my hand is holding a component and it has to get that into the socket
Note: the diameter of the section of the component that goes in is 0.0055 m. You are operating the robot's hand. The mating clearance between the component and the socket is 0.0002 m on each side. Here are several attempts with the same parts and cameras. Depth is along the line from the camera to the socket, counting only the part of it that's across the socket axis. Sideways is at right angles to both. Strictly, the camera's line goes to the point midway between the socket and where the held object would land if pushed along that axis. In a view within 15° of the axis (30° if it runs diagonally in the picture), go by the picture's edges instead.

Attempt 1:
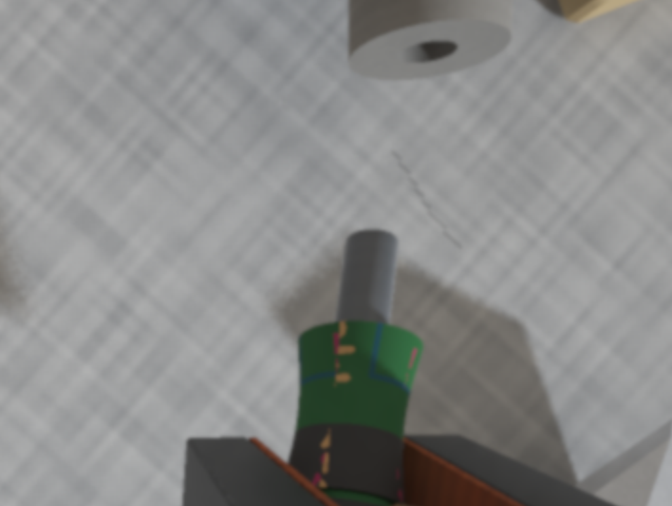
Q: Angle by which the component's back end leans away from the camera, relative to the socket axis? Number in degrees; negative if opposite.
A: -16

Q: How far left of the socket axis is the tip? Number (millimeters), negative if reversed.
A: 5.4
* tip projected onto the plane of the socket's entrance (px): (373, 53)
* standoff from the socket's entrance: 20.1 mm

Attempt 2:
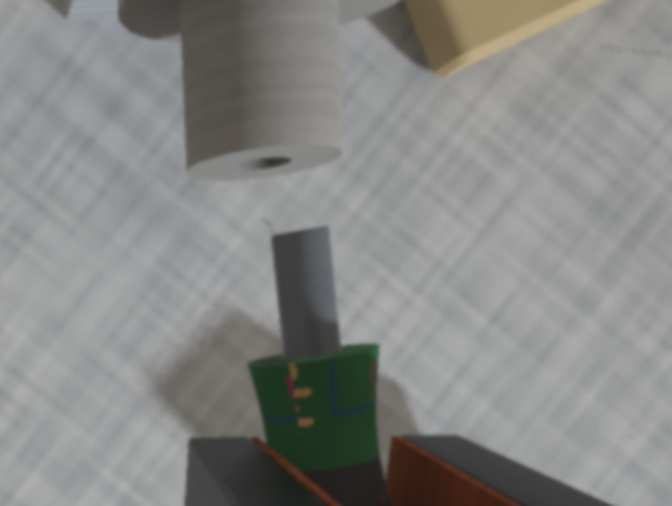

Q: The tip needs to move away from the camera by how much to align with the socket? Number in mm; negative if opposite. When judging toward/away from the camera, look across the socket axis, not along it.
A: 10.5

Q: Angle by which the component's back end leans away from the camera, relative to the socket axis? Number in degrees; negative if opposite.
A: 7

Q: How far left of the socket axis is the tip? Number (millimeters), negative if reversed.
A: -3.3
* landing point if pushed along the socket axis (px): (296, 137)
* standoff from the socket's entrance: 8.8 mm

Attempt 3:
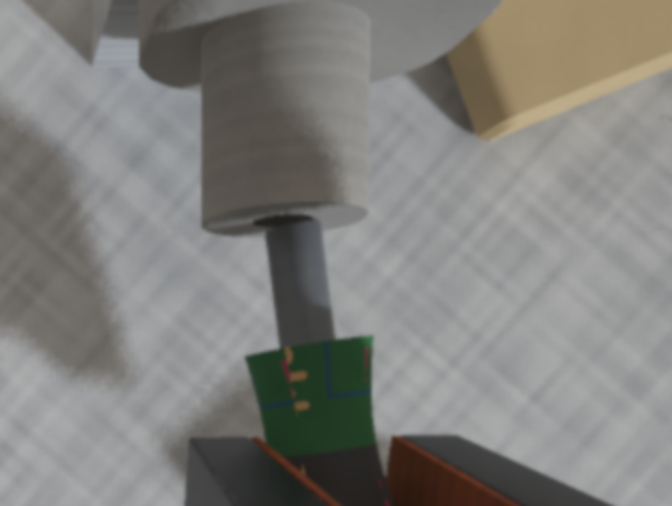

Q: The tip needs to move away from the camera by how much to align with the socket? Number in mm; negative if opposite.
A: -1.1

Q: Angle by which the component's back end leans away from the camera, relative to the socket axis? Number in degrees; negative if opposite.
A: 3

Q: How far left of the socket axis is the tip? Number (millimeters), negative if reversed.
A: -1.0
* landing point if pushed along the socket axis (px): (292, 222)
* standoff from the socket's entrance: 0.5 mm

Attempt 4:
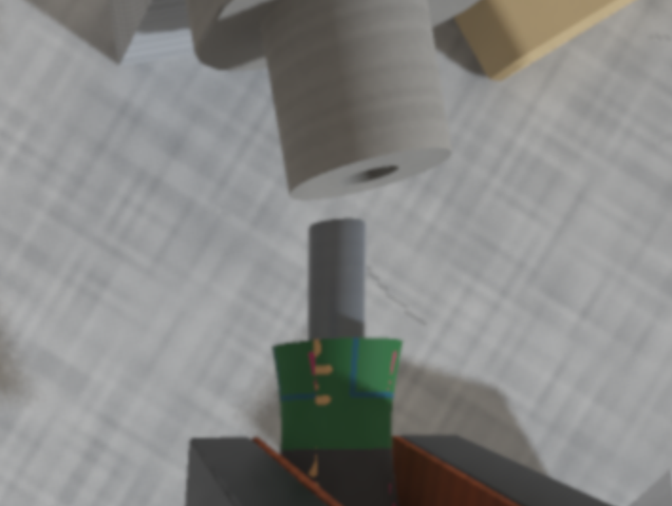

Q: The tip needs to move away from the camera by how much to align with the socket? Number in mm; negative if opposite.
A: 5.6

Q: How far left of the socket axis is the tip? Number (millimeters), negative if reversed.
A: 3.7
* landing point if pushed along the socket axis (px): (328, 174)
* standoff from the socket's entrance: 5.0 mm

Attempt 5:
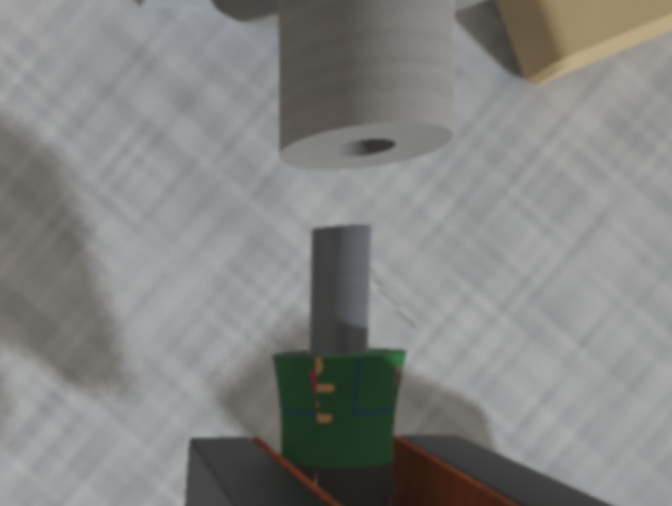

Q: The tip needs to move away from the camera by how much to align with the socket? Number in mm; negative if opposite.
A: 3.4

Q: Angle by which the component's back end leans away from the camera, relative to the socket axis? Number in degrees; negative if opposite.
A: 9

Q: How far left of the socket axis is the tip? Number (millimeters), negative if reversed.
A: 2.0
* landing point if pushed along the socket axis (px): (341, 141)
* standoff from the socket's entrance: 8.1 mm

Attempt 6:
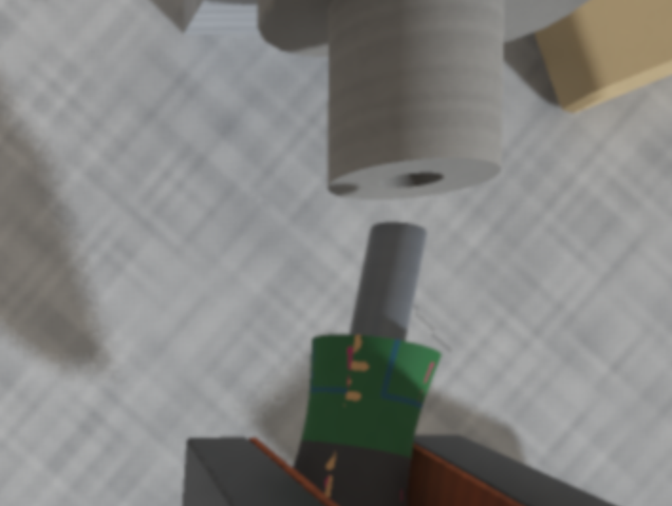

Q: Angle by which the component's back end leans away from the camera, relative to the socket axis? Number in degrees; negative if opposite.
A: -5

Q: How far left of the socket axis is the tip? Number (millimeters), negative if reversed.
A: 1.1
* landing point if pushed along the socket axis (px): (399, 181)
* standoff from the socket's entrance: 4.8 mm

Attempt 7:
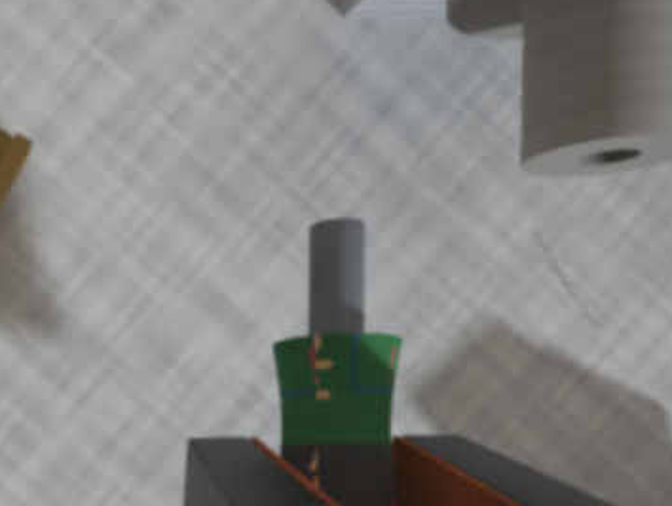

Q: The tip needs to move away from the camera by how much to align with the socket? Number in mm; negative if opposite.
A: 14.1

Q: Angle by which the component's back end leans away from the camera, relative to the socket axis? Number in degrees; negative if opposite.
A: -3

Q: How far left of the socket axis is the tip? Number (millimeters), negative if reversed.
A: 24.8
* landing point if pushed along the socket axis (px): (337, 156)
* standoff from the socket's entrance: 6.9 mm

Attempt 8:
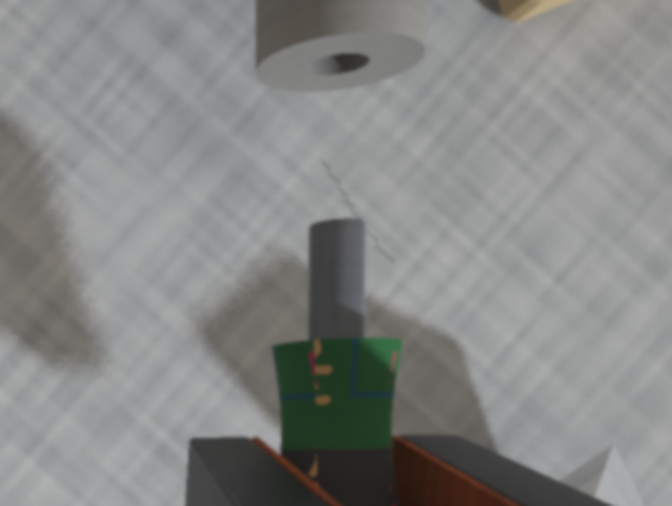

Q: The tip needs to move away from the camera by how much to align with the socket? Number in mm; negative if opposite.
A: 0.0

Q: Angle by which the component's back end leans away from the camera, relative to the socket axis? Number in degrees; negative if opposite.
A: 0

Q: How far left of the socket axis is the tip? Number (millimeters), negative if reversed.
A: 0.0
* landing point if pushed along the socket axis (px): (338, 64)
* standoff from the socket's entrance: 15.8 mm
